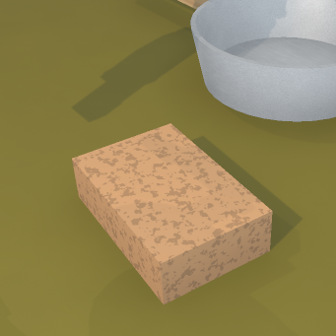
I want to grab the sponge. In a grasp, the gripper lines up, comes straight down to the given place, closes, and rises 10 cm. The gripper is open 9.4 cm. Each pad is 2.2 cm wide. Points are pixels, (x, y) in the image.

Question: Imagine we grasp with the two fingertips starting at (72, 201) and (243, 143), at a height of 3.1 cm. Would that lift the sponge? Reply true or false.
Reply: false
